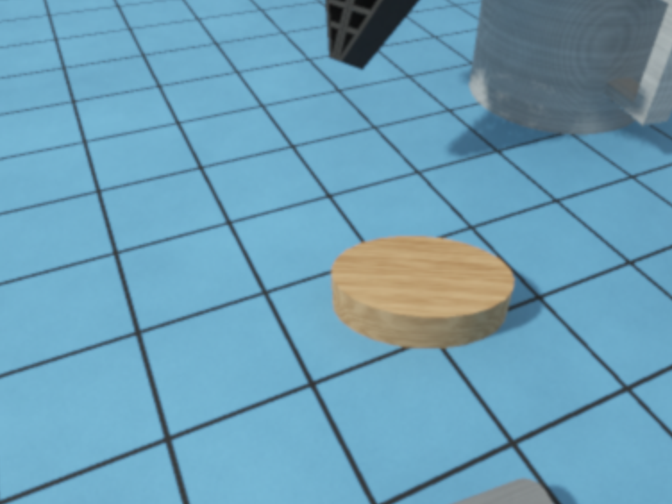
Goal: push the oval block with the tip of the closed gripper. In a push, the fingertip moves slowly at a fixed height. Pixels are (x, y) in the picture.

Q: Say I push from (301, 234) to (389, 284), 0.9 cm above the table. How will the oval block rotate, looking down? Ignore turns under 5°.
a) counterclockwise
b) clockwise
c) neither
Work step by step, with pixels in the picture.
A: In the picture, it goes mostly right.
The center of mass is at (420, 289).
The push's line passes below the center of mass.
Pushing right, below the center of mass, turns it counterclockwise.
Answer: a
